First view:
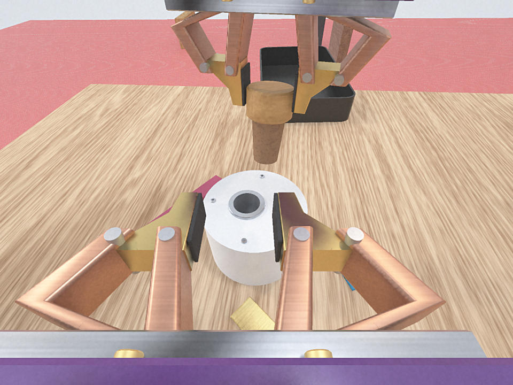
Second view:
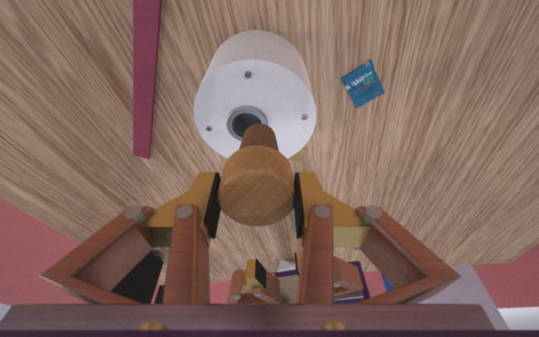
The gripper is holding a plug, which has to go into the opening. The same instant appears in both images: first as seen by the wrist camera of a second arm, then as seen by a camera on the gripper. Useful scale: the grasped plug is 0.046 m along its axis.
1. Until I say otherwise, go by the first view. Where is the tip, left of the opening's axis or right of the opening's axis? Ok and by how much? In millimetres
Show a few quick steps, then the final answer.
Tip at [265, 158], opening at [246, 202]
Gap along the axis ≈ 32.6 mm
Pushed straight in, it lands at [264, 190]
Its miss has a component of 18.5 px right
Scale that way ≈ 1.3 px/mm
Offset = 18.5 / 1.3 = 14.2 mm
=> Right, 14.2 mm
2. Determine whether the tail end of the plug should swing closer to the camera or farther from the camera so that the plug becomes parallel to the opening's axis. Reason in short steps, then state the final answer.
If it were straight, the plug would be seen about 51° from end-on
It's seen about 60° from end-on
Its tail end leans 60 - 51 = 9° farther from the camera, so its tip points closer to the camera
=> Closer
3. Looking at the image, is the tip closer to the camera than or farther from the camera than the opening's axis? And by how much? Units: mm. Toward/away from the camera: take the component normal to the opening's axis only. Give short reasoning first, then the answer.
The first view: tip at [265, 158], opening at [246, 202]
The second view: tip at [259, 138], opening at [247, 126]
Let g be the gap along the axis, d the offset away from the first view's camera, and s the offset to the right in the first view
s ≈ 14.2 mm
In the first view it looks 29.7 mm out along the axis: 0.65 g + 0.76 d - 0.05 s = 29.7
In the second view it looks 5.0 mm out along the axis: 0.58 g - 0.72 d - 0.38 s = 5.0
Solving: g = 32.8 mm, d = 12.0 mm
=> Farther, 12.0 mm
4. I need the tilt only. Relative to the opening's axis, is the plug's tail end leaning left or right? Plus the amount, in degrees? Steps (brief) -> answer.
Tip at [265, 158]
30 mm back along its center line: [269, 114]
If it were straight, that would be at [266, 117]
The difference has a component of 3.2 px right
At about 1.68 px/mm, that's 3.2 / 1.68 = 1.9 mm
Its tail end leans asin(1.9 / 30) = 4° that way, so its tip points left
=> Right, 4°
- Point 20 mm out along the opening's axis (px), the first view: [245, 184]
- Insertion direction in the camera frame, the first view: [0.03, 0.68, 0.73]
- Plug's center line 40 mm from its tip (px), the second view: [257, 191]
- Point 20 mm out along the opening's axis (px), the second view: [244, 146]
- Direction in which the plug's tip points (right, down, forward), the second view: [-0.02, -0.61, 0.79]
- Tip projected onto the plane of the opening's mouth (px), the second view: [261, 104]
